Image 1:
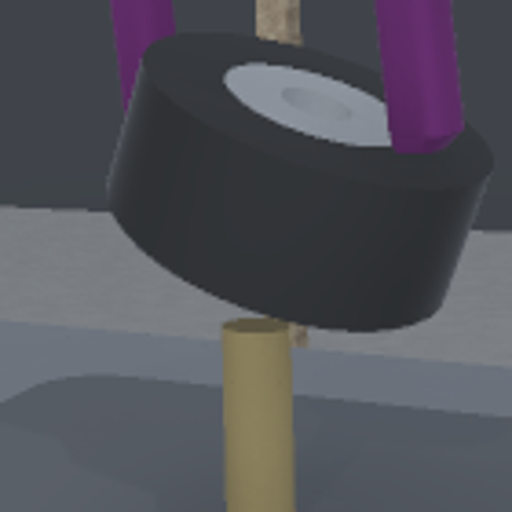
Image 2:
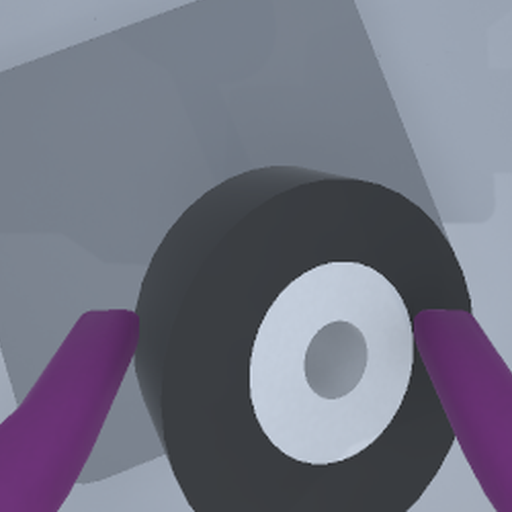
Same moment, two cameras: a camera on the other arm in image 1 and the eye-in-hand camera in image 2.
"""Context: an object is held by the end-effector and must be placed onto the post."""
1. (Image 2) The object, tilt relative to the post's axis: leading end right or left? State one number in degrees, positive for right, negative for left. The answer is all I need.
-23
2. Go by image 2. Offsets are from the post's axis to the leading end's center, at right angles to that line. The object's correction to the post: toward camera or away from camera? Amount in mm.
Away from camera, 2.2 mm.
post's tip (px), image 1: (256, 325)
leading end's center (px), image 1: (272, 239)
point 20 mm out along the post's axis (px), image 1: (251, 149)
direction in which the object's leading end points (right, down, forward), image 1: [-0.24, 0.92, 0.29]
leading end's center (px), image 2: (276, 310)
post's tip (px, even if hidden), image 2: (269, 303)
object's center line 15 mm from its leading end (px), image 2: (327, 352)
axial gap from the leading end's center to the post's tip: 0.0096 m
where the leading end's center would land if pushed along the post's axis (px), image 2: (275, 288)
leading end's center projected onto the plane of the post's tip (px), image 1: (274, 323)
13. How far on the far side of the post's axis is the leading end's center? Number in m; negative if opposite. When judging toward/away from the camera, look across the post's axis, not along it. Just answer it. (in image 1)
+0.0010
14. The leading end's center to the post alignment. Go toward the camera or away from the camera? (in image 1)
toward
